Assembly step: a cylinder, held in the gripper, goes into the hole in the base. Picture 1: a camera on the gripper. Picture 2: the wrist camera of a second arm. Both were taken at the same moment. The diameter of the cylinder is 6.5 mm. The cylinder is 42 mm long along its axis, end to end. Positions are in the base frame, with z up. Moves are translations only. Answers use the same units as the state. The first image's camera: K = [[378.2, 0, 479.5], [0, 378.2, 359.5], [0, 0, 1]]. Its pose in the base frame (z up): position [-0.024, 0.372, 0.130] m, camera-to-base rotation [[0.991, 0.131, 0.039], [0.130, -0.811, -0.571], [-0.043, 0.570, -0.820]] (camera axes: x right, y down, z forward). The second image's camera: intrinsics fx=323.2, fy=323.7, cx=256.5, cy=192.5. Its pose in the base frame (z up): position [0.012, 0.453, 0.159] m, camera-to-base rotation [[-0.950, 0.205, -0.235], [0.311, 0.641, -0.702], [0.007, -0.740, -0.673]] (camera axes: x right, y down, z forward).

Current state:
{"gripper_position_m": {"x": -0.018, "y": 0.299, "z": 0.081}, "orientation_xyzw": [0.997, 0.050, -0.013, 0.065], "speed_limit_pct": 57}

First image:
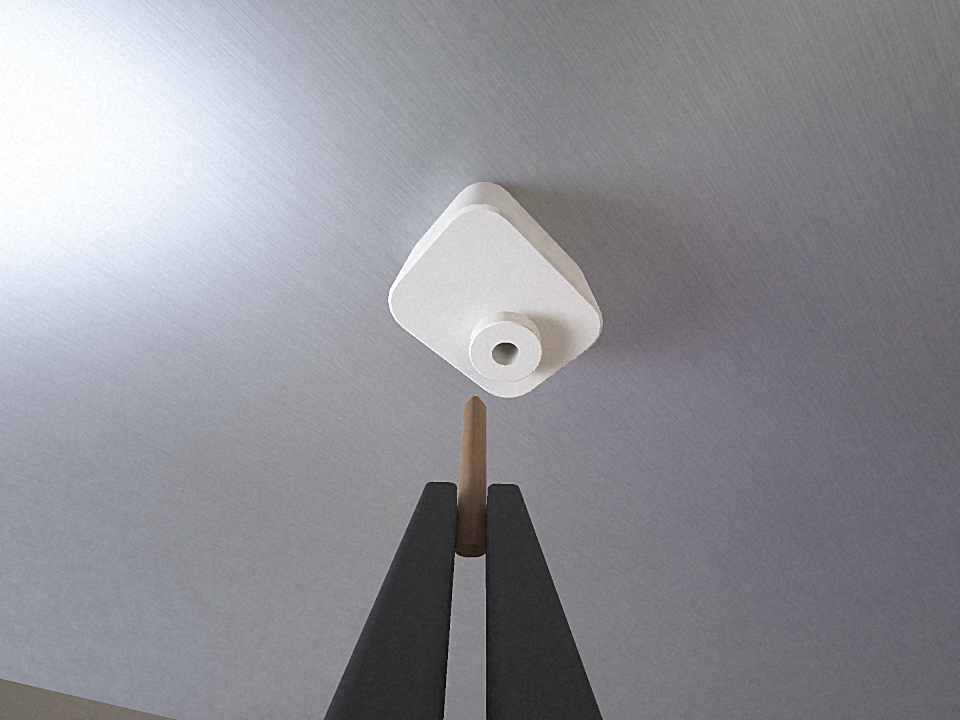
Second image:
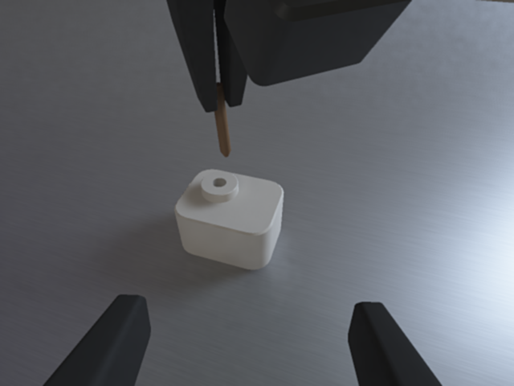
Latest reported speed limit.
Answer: 57%
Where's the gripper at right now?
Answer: {"x": -0.018, "y": 0.299, "z": 0.081}
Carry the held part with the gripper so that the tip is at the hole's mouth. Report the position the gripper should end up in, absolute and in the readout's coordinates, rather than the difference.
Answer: {"x": -0.011, "y": 0.309, "z": 0.070}
